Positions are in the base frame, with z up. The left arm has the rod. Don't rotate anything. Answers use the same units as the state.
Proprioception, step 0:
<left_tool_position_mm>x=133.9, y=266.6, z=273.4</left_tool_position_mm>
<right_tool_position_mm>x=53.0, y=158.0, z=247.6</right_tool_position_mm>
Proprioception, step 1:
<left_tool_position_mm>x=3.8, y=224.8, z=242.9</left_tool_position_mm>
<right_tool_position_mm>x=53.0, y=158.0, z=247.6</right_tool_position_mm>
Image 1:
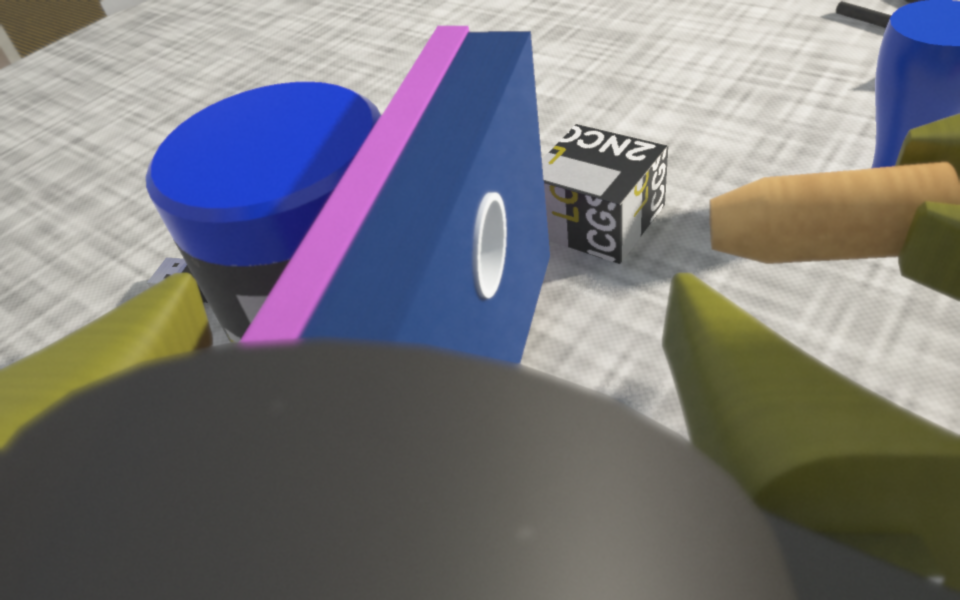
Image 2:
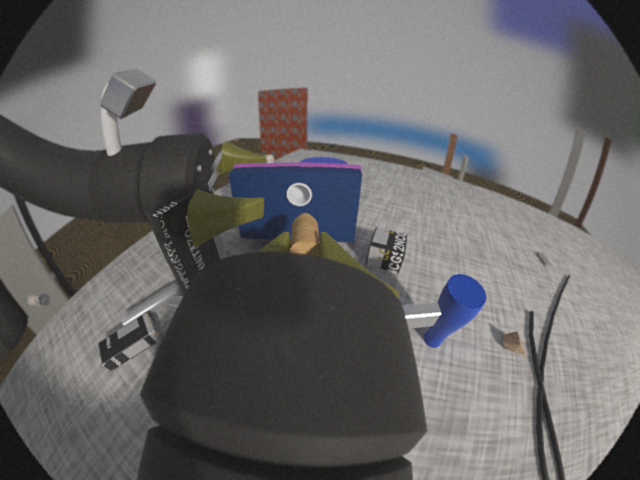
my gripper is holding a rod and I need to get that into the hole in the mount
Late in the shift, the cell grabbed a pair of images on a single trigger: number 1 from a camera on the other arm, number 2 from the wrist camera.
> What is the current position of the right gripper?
x=53.0, y=158.0, z=247.6
